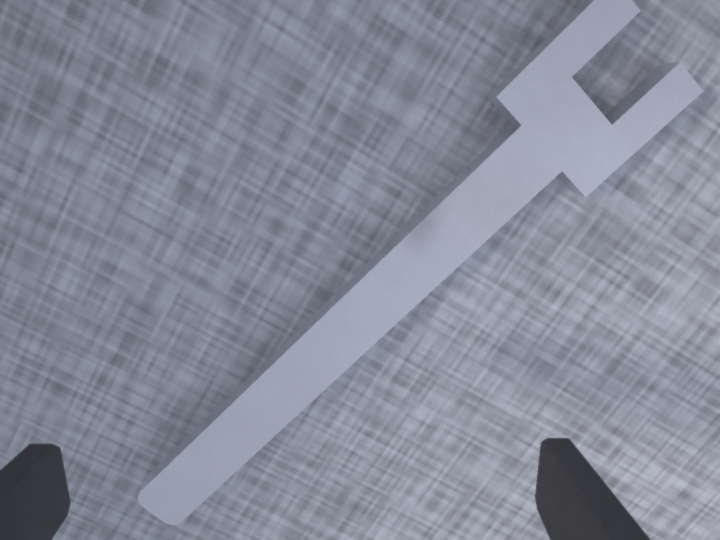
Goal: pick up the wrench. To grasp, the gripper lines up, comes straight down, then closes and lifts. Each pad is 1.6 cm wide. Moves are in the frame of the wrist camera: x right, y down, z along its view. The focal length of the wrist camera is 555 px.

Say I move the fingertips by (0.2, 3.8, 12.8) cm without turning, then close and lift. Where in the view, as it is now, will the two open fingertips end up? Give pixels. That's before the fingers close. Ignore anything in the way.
(232, 453) and (446, 451)

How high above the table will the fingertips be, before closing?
0.6 cm

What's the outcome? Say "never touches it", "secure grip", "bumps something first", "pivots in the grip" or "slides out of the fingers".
bumps something first
